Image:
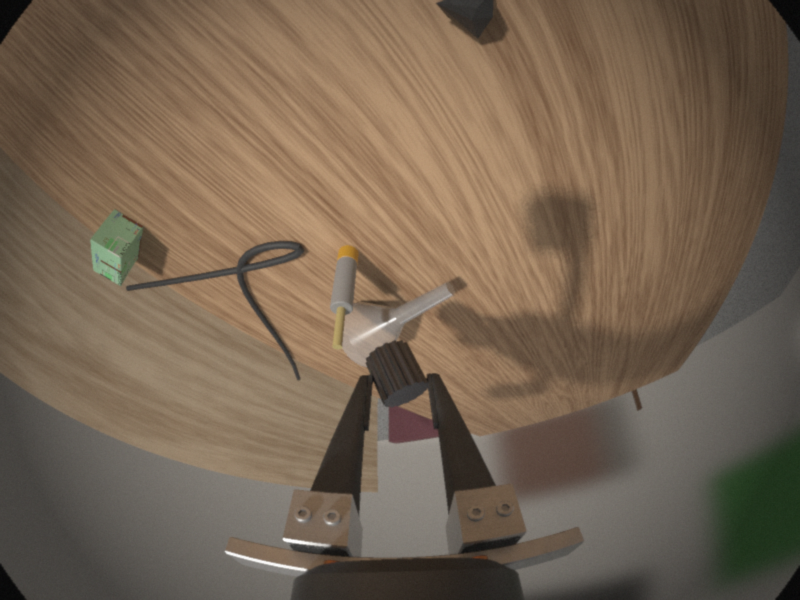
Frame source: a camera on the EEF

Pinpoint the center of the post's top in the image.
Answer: x=337, y=347
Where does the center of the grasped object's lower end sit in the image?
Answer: x=387, y=354
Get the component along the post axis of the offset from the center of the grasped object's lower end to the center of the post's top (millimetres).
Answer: 4.6 mm
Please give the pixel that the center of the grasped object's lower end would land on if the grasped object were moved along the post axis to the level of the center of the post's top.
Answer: x=387, y=346
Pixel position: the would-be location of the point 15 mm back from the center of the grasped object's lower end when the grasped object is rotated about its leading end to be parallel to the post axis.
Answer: x=387, y=382
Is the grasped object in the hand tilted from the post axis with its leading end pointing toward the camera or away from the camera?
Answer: away
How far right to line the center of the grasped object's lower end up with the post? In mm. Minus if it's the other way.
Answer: -25.5
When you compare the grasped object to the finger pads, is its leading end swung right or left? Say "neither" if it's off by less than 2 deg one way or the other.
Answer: left
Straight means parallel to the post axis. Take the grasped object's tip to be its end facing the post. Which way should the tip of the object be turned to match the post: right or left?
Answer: Right
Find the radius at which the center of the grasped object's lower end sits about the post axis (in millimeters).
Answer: 25.7 mm
